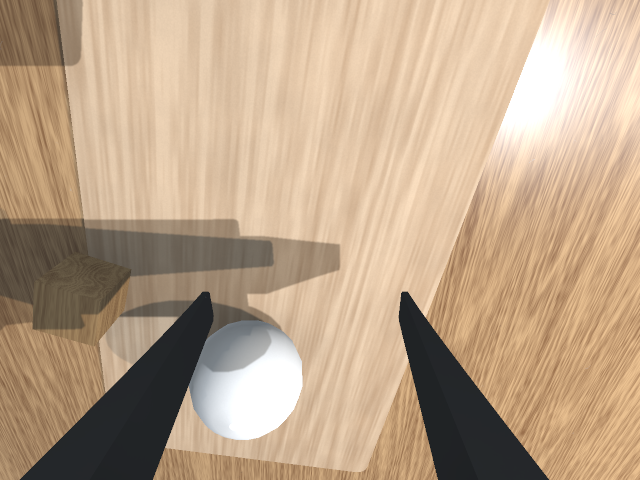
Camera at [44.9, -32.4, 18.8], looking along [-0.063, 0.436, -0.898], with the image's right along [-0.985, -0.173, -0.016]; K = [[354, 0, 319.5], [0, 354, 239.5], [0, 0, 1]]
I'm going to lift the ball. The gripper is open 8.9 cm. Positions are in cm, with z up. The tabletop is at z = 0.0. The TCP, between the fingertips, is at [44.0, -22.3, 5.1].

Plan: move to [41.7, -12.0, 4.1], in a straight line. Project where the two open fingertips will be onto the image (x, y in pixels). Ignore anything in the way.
[246, 431] and [388, 432]

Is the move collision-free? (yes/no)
no

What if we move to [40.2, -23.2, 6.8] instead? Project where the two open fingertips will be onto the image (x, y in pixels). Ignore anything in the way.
[289, 326] and [499, 326]

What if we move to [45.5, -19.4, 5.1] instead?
[179, 345] and [354, 346]

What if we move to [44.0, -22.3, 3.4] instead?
[221, 284] and [393, 284]

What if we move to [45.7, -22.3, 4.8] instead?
[177, 295] and [363, 296]
